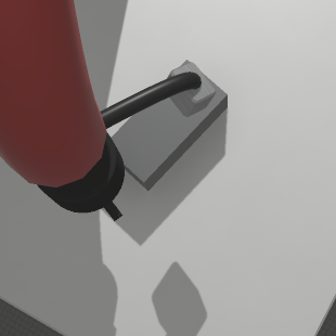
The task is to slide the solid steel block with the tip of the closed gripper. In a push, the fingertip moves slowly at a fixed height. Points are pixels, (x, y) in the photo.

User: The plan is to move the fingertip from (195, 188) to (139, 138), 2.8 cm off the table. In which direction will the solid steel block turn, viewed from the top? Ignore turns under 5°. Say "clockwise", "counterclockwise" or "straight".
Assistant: clockwise
